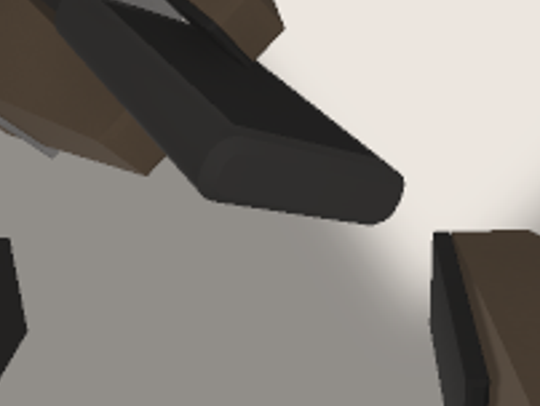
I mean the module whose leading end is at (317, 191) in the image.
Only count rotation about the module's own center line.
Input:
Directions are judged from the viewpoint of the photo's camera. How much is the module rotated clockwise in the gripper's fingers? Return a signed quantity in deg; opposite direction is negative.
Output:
-24
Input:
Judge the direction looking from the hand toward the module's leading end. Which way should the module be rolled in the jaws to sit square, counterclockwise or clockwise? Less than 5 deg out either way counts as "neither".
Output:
Counterclockwise
